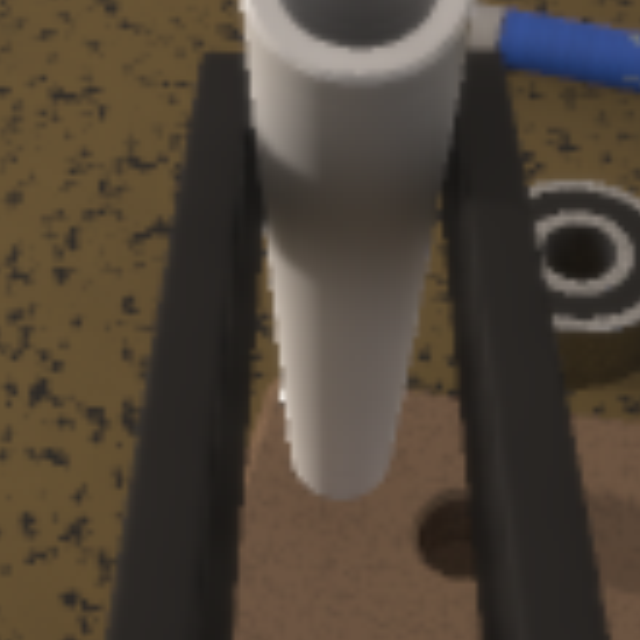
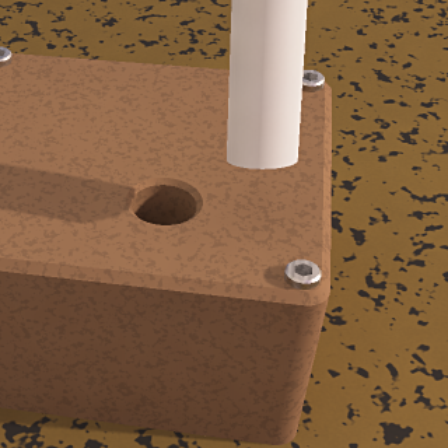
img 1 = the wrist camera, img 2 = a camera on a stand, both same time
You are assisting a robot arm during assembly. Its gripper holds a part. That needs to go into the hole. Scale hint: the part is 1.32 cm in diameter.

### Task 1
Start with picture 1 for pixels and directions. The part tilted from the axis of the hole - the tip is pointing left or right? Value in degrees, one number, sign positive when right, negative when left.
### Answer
-2

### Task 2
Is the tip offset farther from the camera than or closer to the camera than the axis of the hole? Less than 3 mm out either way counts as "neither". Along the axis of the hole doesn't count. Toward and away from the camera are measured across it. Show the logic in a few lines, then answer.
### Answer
Picture 1: tip at (341, 451), hole at (467, 534)
Picture 2: tip at (261, 159), hole at (164, 200)
Let g be the gap along the axis, d the offset away from picture 1's camera, and s the offset to the right in picture 1
s ≈ -17.5 mm
In picture 1 it looks 9.1 mm out along the axis: 0.51 g + 0.86 d + 0.07 s = 9.1
In picture 2 it looks 9.0 mm out along the axis: 0.79 g - 0.61 d - 0.05 s = 9.0
Solving: g = 13.4 mm, d = 4.1 mm
=> Farther

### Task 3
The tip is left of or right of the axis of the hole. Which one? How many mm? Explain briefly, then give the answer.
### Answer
Tip at (341, 451), hole at (467, 534)
Gap along the axis ≈ 13.5 mm
Pushed straight in, it lands at (341, 503)
Its miss has a component of 127.4 px left
Scale that way ≈ 7.29 px/mm
Offset = 127.4 / 7.29 = 17.5 mm
=> 17.5 mm left

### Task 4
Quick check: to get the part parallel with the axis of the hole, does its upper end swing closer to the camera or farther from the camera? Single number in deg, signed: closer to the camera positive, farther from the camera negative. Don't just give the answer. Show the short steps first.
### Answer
If it were straight, the part would be seen about 34° from end-on
It's seen about 13° from end-on
Its upper end leans 34 - 13 = 21° closer to the camera, so its tip points farther from the camera
=> -21
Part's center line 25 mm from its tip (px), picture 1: (342, 405)
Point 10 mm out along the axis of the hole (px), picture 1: (472, 497)
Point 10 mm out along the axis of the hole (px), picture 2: (167, 160)
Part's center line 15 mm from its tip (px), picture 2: (265, 80)
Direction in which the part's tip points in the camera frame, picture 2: [0.06, 0.91, 0.42]
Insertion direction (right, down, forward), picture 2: [0.05, 0.70, 0.71]
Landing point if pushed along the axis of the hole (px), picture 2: (253, 214)

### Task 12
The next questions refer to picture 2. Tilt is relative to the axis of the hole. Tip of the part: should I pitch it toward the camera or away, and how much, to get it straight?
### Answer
Away, 20°

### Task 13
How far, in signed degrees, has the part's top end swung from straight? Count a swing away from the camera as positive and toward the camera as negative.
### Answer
+20°
